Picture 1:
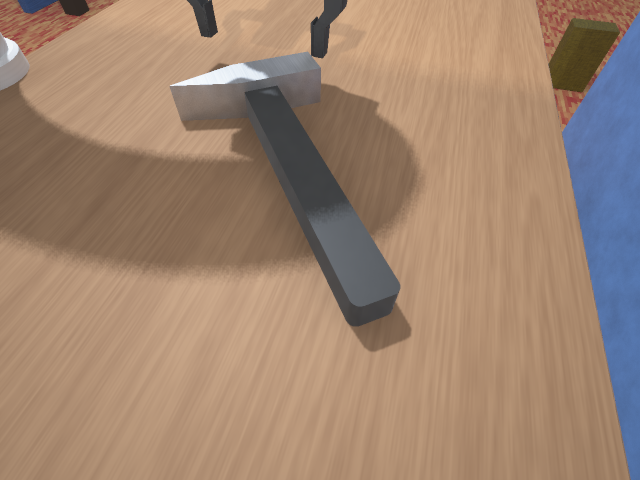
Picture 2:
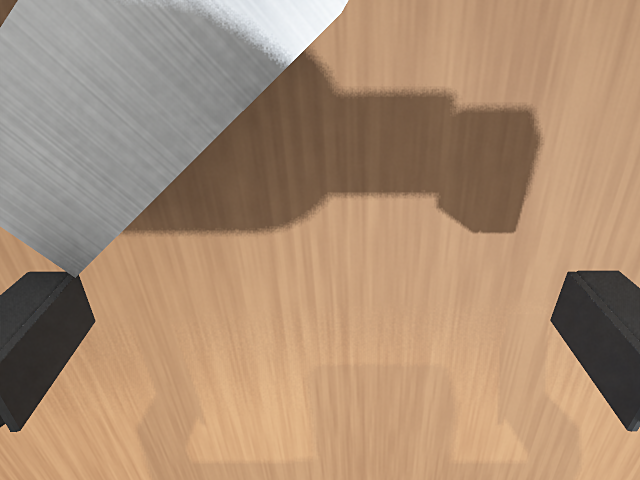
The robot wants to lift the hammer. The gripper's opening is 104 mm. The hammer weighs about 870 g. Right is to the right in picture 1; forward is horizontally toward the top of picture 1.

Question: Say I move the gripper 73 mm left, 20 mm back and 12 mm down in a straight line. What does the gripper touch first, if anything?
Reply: The hammer
